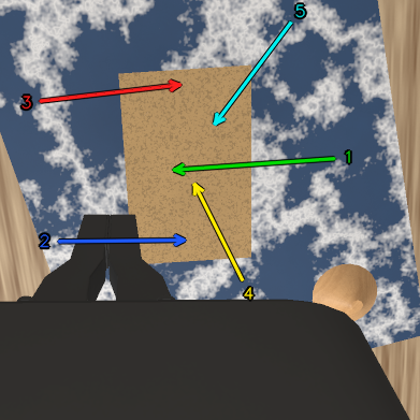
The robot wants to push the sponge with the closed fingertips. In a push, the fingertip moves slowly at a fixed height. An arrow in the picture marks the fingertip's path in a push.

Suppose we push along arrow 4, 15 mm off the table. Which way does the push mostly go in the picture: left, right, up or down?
up

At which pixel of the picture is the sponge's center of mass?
[185, 166]

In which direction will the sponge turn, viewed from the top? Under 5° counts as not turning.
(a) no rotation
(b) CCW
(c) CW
a
